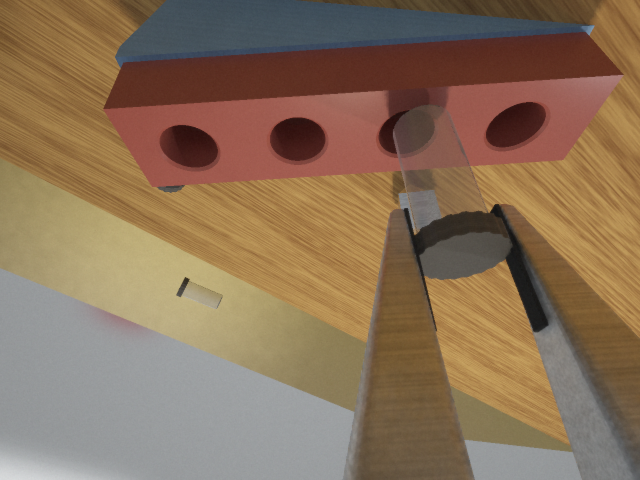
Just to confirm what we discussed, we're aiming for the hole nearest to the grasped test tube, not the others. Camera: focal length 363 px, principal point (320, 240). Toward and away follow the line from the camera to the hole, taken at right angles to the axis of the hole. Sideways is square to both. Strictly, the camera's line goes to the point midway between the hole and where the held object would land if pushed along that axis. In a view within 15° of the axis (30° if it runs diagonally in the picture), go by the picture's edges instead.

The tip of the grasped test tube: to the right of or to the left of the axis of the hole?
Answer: right

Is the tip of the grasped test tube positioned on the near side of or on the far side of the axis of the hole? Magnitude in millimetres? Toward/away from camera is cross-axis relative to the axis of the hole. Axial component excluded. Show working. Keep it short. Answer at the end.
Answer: Tip at (421, 127), hole at (406, 135)
Gap along the axis ≈ 6.6 mm
Pushed straight in, it lands at (417, 114)
Its miss has a component of 15.5 px to the near side
Scale that way ≈ 2.13 px/mm
Offset = 15.5 / 2.13 = 7.3 mm
Final answer: near side, 7.3 mm
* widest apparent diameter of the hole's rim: 58 px
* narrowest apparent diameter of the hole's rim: 41 px
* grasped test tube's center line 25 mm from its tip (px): (438, 183)
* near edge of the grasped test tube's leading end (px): (416, 107)
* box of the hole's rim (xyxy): [379, 111, 435, 156]
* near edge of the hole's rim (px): (400, 114)
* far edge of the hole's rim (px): (412, 153)
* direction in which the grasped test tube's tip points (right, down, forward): [-0.05, -0.83, 0.55]
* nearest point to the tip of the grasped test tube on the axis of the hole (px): (410, 147)
